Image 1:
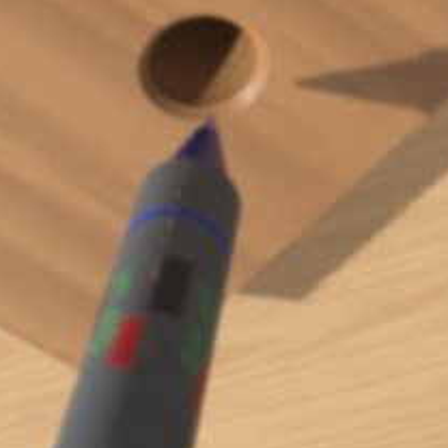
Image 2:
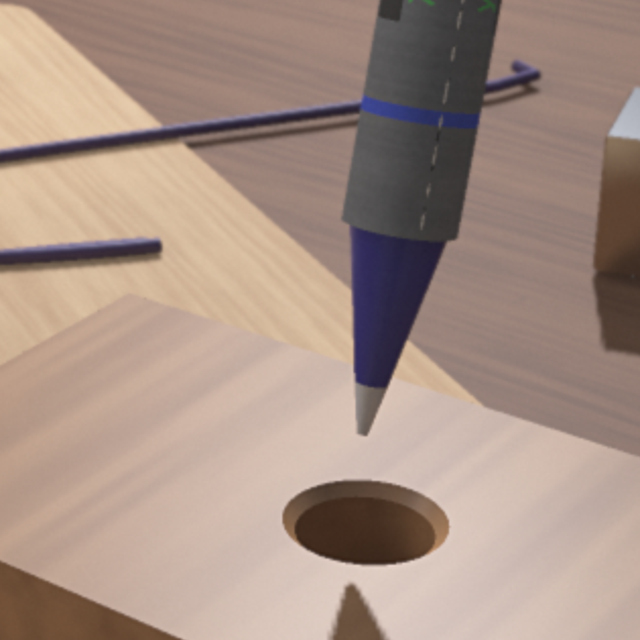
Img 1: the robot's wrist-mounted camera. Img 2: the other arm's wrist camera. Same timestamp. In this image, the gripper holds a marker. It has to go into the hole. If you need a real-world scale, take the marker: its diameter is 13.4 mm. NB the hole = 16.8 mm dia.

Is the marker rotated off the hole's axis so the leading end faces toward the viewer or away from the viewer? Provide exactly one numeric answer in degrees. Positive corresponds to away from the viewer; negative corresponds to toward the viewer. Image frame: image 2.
-14.4

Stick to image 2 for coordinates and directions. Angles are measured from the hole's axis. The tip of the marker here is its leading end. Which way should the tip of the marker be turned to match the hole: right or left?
Right

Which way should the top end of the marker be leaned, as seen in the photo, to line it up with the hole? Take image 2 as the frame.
Left
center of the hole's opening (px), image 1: (203, 67)
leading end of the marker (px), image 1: (211, 118)
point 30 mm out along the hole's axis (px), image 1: (226, 191)
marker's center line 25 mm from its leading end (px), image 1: (189, 203)
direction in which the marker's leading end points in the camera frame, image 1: [0.23, -0.39, 0.89]
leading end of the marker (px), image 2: (362, 434)
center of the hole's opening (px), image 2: (365, 521)
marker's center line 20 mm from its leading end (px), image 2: (391, 269)
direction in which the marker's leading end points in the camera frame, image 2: [-0.13, 0.97, 0.23]
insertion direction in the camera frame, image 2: [0.03, 0.90, 0.44]
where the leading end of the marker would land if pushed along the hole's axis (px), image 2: (357, 521)
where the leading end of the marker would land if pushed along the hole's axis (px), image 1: (203, 72)
